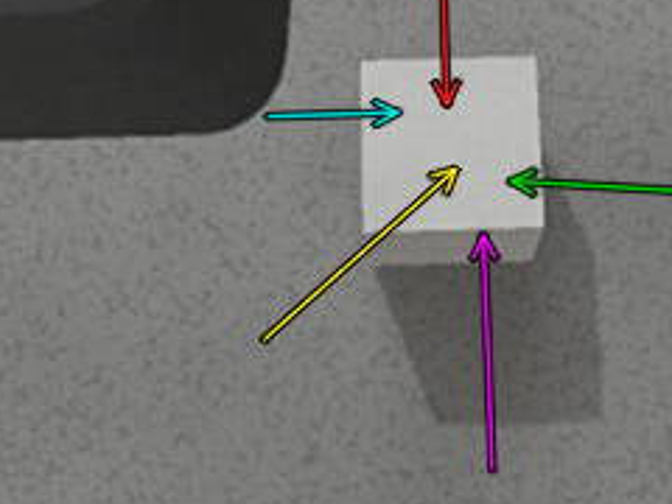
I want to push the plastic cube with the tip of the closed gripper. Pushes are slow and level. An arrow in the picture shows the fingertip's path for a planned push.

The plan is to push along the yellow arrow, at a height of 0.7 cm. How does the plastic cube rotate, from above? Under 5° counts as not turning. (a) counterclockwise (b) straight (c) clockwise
a
